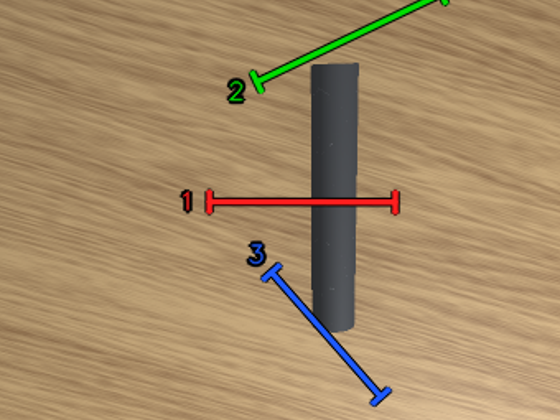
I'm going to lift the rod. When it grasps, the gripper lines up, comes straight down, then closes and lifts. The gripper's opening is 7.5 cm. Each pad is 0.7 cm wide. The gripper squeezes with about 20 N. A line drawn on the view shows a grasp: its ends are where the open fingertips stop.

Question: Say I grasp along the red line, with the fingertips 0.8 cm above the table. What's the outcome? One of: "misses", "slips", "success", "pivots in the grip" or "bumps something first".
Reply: success
